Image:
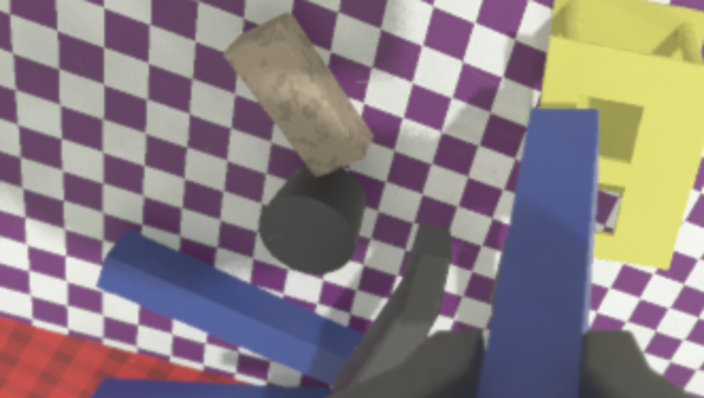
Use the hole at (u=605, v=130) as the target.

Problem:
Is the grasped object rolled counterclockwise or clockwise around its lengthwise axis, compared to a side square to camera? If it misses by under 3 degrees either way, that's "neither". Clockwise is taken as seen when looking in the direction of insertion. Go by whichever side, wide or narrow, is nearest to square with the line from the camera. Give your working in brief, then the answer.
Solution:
Across its leading end, its midline runs from (533,137) to (598,138)
Square to the camera, that would run from (533,133) to (598,142)
So it's rolled about 8° counterclockwise
So: counterclockwise
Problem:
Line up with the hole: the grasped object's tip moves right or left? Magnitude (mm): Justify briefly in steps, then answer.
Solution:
Leading end at (566,138), hole at (605,130)
Gap along the axis ≈ 12.8 mm
Pushed straight in, it lands at (567,114)
Its miss has a component of 38.3 px left
Scale that way ≈ 3.96 px/mm
Offset = 38.3 / 3.96 = 9.7 mm
So: 9.7 mm right
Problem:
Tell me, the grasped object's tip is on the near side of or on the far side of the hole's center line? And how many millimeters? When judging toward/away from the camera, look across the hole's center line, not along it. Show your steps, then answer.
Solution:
Leading end at (566,138), hole at (605,130)
Gap along the axis ≈ 12.8 mm
Pushed straight in, it lands at (567,114)
Its miss has a component of 14.9 px to the near side
Scale that way ≈ 3.69 px/mm
Offset = 14.9 / 3.69 = 4.0 mm
So: 4.0 mm to the near side
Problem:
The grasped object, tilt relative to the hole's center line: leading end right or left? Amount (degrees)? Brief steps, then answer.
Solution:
Leading end at (566,138)
50 mm back along its center line: (548,278)
If it were straight, that would be at (556,261)
The difference has a component of 7.9 px left
At about 5.22 px/mm, that's 7.9 / 5.22 = 1.5 mm
Its tail end leans asin(1.5 / 50) = 2° that way, so its leading end points right
So: 2 degrees right
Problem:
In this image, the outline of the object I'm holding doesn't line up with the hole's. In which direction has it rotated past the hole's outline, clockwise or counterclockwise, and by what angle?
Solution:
Counterclockwise, 11°.
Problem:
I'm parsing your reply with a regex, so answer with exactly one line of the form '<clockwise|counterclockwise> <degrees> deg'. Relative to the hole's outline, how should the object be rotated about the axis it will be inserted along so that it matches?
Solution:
clockwise 11 deg
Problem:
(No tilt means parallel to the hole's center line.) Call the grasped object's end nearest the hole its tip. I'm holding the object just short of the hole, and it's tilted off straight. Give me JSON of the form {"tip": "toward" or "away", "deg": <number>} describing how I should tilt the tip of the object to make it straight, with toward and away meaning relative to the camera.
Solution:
{"tip": "away", "deg": 5}
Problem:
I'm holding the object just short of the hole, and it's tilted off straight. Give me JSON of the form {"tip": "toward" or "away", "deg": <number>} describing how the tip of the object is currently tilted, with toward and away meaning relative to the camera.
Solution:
{"tip": "toward", "deg": 5}
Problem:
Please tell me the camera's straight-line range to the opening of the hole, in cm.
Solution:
20.6 cm
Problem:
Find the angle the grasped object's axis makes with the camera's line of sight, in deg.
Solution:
32
